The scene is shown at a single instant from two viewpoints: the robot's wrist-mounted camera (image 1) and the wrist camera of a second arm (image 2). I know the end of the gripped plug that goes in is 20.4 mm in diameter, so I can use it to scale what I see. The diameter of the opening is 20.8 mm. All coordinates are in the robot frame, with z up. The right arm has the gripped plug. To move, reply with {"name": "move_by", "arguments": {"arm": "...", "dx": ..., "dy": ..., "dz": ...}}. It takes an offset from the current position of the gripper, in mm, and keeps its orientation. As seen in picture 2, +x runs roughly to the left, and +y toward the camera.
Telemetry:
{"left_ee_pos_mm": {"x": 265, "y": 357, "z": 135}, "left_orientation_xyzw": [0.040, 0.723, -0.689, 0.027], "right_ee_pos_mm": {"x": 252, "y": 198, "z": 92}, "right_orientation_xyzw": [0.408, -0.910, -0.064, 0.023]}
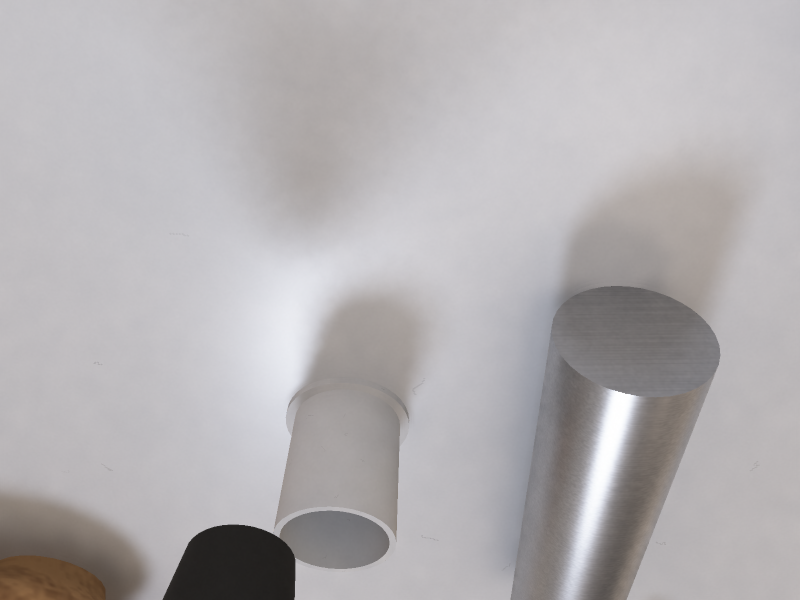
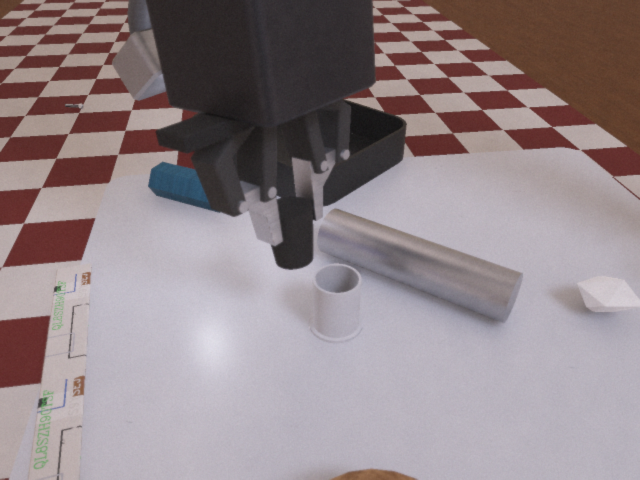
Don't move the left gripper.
{"name": "move_by", "arguments": {"arm": "left", "dx": 0, "dy": 0, "dz": 0}}
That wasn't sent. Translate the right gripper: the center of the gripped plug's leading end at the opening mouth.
{"name": "move_by", "arguments": {"arm": "right", "dx": -20, "dy": -1, "dz": -12}}
